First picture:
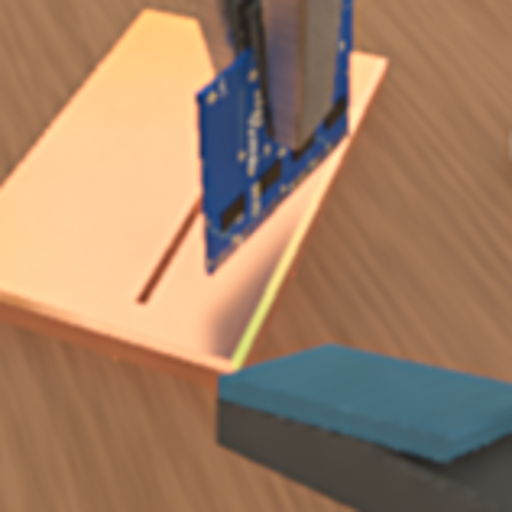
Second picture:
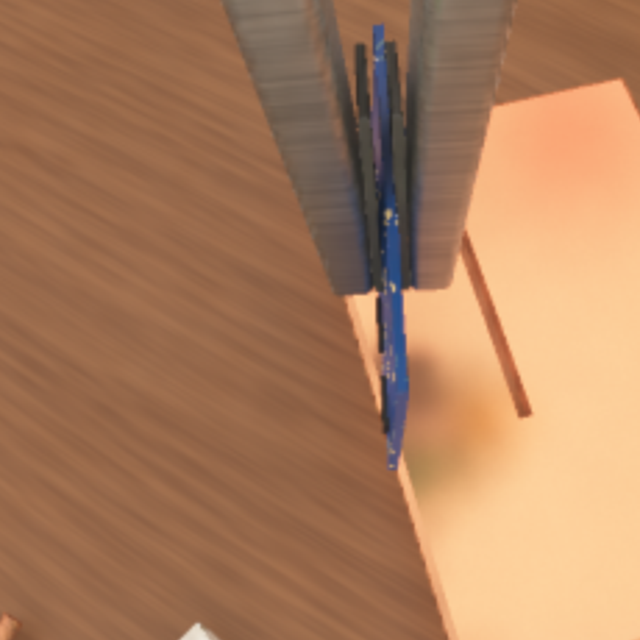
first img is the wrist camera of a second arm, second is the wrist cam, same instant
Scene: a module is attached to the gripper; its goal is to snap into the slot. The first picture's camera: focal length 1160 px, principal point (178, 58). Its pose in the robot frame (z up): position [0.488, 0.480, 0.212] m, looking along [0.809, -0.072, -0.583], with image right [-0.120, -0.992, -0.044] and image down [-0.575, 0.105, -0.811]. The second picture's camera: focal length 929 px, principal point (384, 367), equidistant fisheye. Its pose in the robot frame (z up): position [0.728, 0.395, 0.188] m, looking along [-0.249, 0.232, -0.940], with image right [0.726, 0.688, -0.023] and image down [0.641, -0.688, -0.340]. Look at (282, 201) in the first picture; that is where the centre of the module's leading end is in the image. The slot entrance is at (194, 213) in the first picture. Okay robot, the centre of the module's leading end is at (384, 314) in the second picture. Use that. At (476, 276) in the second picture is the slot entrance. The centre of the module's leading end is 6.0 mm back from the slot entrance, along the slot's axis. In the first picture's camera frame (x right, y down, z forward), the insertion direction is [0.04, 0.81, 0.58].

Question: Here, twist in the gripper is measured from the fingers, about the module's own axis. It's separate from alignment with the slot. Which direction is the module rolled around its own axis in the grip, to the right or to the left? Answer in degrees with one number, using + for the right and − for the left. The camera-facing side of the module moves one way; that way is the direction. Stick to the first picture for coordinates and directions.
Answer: 0

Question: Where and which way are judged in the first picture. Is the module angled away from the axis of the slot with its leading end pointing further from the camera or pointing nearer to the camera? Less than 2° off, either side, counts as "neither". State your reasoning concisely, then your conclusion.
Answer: Leading end at (282, 201)
10 mm back along its center line: (282, 166)
If it were straight, that would be at (283, 167)
The difference has a component of 1.4 px further from the camera
At about 2.98 px/mm, that's 1.4 / 2.98 = 0.5 mm
Its upper end leans asin(0.5 / 10) = 3° that way, so its leading end points nearer to the camera
Final answer: nearer

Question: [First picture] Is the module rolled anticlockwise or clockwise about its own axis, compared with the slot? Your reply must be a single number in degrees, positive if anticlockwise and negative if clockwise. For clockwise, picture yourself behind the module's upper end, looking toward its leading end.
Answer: -13

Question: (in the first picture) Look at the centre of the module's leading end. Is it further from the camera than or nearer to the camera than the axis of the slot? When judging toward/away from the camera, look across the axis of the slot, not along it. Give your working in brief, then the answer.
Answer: The first picture: leading end at (282, 201), slot at (194, 213)
The second picture: leading end at (384, 314), slot at (476, 276)
Let g be the gap along the axis, d the offset away from the first picture's camera, and s the offset to the right in the first picture
s ≈ 20.4 mm
In the first picture it looks 1.9 mm out along the axis: 0.73 g + 0.69 d - 0.04 s = 1.9
In the second picture it looks -9.5 mm out along the axis: 0.44 g - 0.6 d - 0.67 s = -9.5
Solving: g = 6.1 mm, d = -2.5 mm
Final answer: nearer

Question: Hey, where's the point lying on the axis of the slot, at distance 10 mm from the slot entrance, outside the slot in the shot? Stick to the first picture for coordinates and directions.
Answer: (192, 181)

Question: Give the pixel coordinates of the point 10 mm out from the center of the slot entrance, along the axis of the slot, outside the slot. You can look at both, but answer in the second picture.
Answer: (479, 252)

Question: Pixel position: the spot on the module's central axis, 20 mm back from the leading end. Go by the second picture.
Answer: (386, 269)

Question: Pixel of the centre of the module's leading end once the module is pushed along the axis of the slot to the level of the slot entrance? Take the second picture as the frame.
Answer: (384, 326)

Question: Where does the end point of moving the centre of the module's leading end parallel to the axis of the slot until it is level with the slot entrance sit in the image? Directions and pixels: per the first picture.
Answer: (282, 220)
